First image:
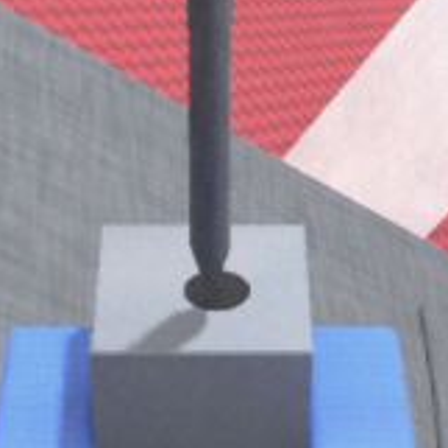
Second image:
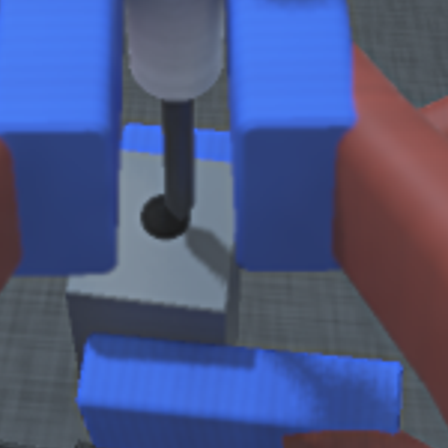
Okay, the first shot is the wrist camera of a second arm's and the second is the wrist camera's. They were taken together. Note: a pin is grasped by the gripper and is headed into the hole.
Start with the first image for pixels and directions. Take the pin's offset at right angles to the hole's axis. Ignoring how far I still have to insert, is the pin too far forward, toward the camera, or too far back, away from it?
It's too far forward.

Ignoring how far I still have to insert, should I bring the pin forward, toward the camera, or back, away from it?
I should bring it back.
